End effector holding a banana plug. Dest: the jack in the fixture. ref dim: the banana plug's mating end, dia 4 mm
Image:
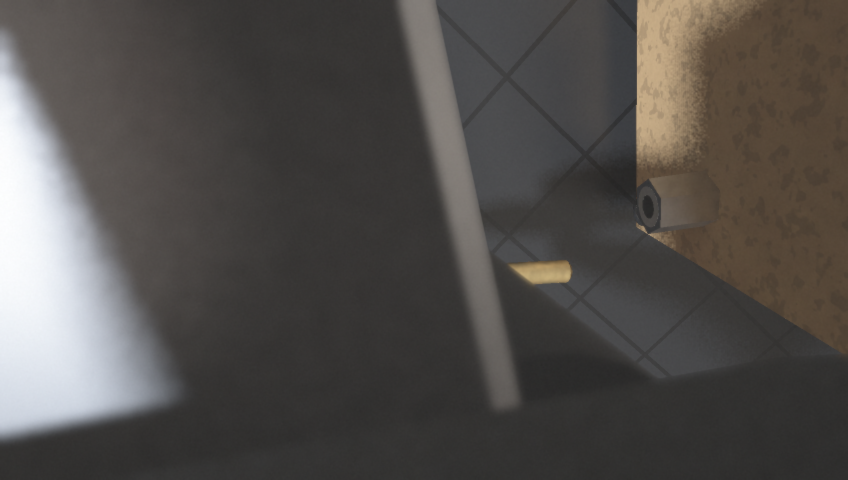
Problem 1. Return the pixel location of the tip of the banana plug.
[568, 270]

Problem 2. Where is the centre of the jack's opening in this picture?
[648, 206]

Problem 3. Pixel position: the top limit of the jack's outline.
[646, 195]

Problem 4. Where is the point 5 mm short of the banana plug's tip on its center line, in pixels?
[542, 272]

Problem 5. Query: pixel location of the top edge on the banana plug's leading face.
[568, 263]

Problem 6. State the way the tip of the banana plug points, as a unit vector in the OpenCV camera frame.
[0.98, -0.04, 0.19]

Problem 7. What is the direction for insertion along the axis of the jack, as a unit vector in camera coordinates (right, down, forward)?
[0.99, -0.14, 0.03]

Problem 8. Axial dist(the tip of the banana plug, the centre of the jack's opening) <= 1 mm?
no

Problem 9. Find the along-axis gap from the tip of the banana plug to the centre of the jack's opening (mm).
16.4

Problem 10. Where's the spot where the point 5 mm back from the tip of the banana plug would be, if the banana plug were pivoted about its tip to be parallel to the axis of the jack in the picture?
[541, 274]

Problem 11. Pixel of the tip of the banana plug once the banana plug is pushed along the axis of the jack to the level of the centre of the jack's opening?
[658, 258]

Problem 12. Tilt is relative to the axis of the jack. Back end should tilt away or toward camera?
away

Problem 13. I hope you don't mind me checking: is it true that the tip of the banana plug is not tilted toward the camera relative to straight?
Yes

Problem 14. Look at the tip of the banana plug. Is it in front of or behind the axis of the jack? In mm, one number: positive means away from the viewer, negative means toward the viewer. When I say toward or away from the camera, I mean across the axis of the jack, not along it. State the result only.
-0.6

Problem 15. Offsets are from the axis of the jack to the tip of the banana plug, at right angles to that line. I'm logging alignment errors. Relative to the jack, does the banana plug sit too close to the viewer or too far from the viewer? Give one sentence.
It sits too close to the viewer.

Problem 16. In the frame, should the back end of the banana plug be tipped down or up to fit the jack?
down

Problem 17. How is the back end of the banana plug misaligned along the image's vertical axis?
Tilted up

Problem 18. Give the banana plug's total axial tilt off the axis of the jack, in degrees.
11
